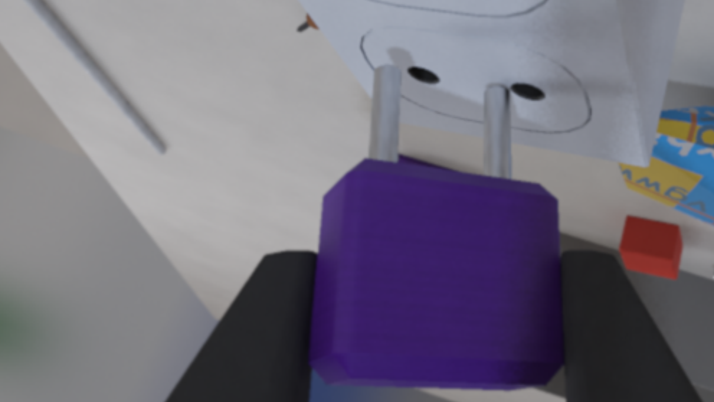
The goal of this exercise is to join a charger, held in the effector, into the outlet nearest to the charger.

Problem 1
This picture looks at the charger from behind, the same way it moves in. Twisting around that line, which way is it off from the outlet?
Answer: Clockwise.
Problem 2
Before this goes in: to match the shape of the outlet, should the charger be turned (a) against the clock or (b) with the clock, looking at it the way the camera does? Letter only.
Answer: a
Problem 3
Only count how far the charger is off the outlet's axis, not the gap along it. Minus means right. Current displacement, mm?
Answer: 4.9 mm
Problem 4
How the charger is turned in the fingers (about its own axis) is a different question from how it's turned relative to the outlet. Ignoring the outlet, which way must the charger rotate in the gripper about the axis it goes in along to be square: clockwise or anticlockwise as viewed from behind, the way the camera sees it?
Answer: anticlockwise
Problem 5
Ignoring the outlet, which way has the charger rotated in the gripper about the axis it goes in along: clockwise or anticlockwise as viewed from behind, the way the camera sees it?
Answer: clockwise
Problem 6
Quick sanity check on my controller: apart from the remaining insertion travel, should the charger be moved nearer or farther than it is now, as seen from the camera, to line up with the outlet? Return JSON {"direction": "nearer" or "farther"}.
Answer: {"direction": "farther"}
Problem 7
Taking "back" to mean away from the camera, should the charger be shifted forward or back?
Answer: back
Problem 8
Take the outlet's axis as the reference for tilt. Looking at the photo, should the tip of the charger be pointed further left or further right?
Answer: It should be pointed further right.
